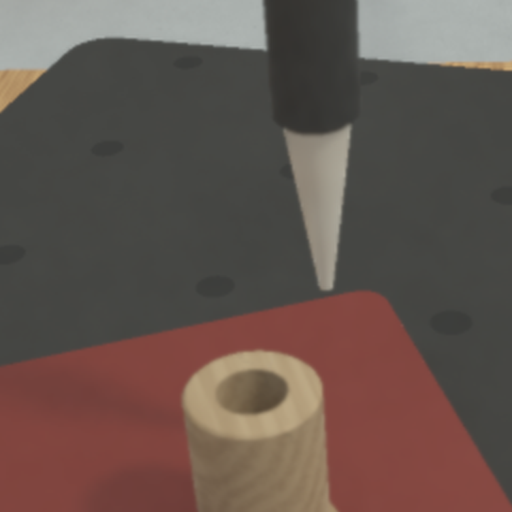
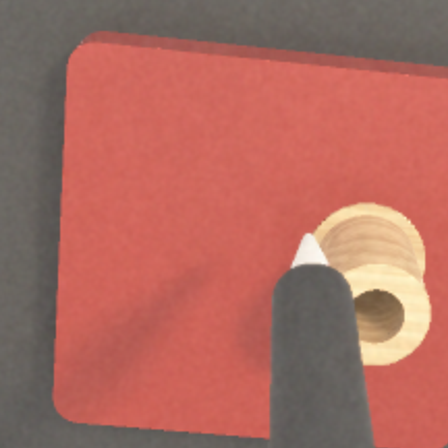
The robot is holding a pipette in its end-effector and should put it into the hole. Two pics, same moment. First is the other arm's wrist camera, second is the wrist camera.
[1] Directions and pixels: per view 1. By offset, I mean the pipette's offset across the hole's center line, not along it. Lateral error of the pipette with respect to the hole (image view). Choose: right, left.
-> Right
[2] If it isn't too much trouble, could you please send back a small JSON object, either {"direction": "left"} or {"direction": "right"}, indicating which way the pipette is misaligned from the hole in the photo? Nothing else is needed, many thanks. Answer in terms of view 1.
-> {"direction": "right"}
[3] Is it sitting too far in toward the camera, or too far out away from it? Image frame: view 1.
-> Too far out away from it
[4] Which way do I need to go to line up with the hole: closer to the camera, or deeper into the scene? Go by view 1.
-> Closer to the camera.
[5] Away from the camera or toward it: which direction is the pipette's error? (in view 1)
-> Away from the camera.
